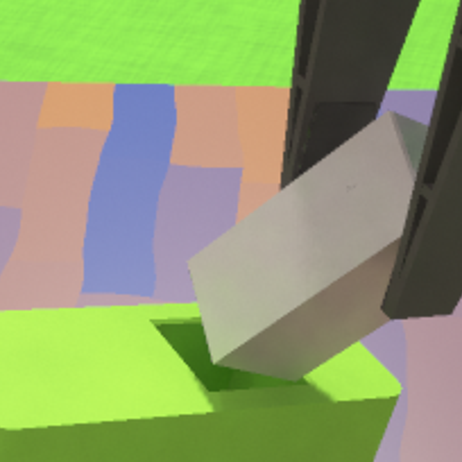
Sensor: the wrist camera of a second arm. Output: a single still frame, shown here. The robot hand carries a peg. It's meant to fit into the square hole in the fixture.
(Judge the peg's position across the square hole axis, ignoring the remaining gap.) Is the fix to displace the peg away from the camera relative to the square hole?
Yes
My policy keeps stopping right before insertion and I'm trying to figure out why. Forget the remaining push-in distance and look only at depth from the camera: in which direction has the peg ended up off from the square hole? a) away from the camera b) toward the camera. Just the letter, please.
b
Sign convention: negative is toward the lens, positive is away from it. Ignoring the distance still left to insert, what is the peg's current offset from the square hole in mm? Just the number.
-5.1
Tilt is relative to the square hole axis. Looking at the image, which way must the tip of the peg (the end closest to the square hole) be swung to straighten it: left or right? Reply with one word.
right
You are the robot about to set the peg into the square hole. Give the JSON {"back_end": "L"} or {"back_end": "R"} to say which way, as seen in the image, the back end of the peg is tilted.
{"back_end": "R"}
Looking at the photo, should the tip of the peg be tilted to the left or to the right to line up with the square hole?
To the right.
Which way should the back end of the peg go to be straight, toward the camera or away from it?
Away from the camera, by 13°.
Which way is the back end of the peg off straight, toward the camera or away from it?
Toward the camera, by 13°.
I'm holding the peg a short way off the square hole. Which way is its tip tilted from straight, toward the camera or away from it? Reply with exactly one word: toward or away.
away
